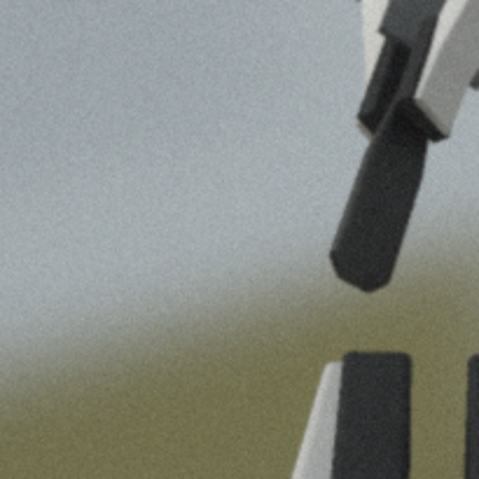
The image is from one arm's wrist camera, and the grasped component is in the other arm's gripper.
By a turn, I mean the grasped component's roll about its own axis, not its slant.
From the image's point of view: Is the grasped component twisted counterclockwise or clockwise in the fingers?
Counterclockwise
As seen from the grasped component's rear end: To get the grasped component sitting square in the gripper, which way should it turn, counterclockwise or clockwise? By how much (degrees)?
Counterclockwise, 22°
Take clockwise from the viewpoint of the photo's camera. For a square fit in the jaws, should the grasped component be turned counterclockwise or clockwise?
Clockwise
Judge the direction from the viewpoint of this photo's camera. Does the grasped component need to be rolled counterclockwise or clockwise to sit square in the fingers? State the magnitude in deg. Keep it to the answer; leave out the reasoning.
Clockwise, 22°
